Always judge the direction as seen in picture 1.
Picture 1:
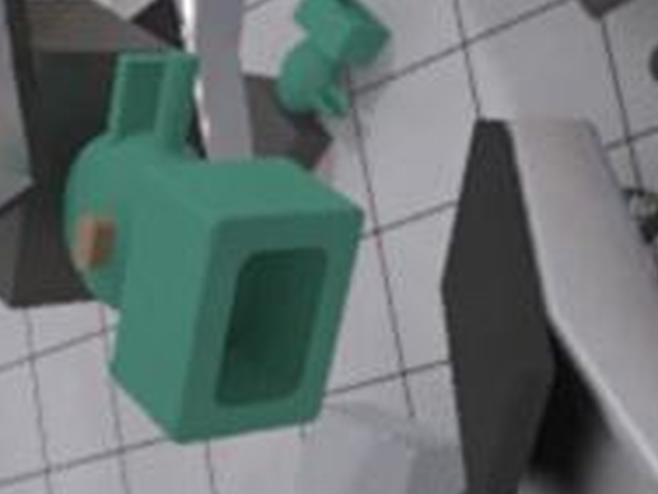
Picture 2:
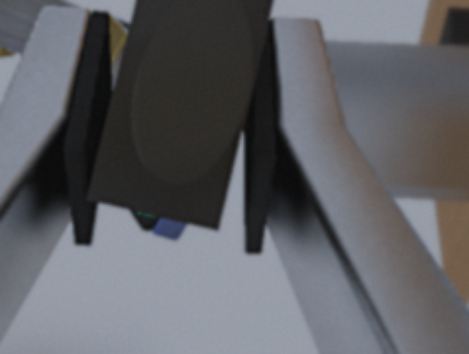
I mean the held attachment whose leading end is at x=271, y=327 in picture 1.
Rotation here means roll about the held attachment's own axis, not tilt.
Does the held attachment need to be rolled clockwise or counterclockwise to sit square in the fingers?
Clockwise

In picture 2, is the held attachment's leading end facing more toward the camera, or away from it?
Away

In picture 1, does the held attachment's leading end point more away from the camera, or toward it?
Toward
